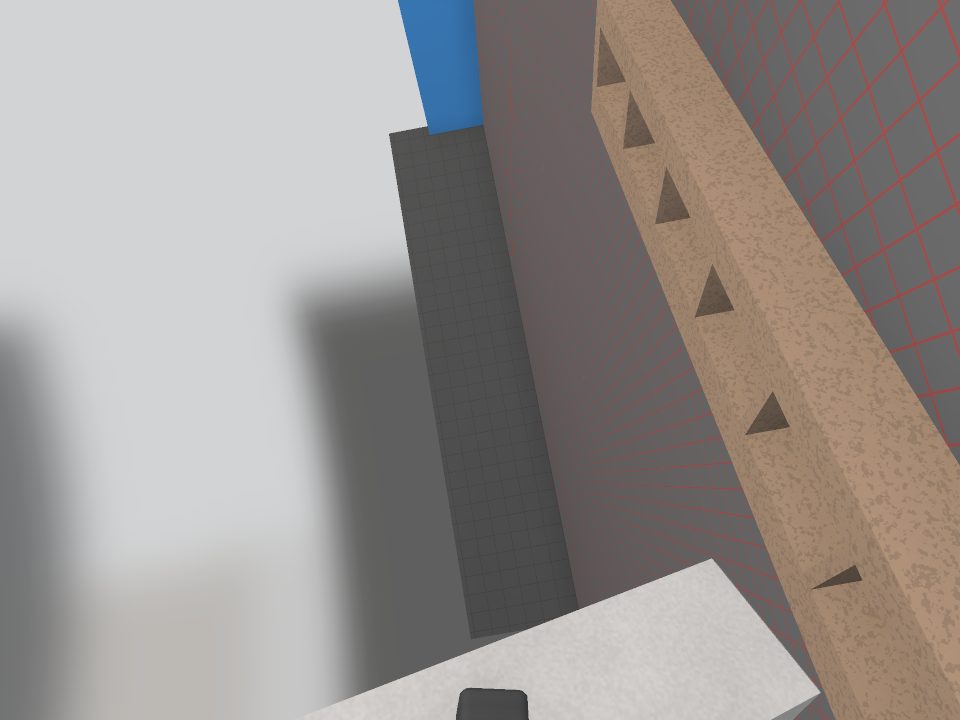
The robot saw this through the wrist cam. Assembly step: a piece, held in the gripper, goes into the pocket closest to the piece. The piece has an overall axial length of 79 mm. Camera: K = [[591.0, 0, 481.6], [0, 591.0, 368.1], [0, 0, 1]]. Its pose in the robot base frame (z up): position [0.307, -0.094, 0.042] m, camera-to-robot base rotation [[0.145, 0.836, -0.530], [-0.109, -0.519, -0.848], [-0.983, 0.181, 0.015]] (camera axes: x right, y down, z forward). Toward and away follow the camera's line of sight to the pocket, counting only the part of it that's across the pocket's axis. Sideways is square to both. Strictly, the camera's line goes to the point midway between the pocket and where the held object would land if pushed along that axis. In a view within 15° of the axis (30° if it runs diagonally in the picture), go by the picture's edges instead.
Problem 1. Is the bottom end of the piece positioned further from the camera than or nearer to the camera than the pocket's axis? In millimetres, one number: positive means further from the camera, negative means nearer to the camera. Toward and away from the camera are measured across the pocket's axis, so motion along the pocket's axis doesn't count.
1.7
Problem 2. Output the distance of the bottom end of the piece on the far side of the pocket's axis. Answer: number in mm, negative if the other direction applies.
1.7
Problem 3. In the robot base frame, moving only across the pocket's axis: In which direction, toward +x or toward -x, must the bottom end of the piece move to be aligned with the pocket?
+x
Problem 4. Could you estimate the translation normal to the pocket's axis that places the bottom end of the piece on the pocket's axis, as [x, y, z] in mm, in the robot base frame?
[7.9, 1.4, 0.0]
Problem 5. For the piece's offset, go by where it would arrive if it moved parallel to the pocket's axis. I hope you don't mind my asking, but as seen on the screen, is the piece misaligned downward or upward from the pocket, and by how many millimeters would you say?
Upward, 7.8 mm
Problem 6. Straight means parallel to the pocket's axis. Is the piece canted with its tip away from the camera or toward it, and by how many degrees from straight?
Tip away from the camera, 20°
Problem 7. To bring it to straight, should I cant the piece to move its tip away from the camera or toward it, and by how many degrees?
Tip toward the camera, 20°
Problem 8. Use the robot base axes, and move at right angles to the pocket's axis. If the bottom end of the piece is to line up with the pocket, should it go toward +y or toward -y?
+y
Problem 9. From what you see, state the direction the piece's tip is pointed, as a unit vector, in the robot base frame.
[-0.21, -0.32, -0.92]
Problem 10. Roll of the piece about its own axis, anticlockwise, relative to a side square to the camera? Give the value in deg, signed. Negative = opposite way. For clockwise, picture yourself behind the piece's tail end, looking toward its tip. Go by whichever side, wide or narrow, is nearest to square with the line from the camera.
14
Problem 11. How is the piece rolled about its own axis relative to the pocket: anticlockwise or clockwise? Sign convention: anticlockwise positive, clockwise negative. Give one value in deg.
16
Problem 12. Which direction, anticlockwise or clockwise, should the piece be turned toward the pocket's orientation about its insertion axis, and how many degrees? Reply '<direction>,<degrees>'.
clockwise,16
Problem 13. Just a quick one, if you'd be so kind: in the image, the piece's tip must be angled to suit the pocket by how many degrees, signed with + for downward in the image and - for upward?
+12°
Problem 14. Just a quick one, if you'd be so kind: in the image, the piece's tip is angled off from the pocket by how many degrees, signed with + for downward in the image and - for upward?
-12°
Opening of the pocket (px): (872, 671)
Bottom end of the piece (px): (748, 640)
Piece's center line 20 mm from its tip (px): (658, 681)
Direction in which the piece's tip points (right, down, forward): [0.91, -0.18, 0.37]
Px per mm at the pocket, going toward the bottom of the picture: 7.2
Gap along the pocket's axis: 17.6 mm
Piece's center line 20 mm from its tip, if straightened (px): (637, 659)
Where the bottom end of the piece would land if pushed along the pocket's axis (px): (846, 622)
